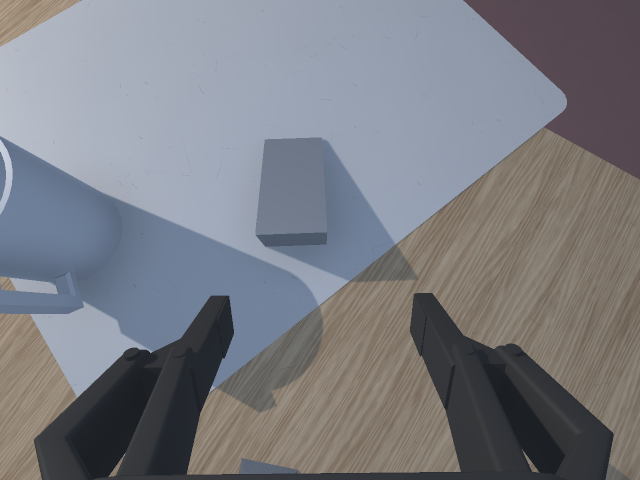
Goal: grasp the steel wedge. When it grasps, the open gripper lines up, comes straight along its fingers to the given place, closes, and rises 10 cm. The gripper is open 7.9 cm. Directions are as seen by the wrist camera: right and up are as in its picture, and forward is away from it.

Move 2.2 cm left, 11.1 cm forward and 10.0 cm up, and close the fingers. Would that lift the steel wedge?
No
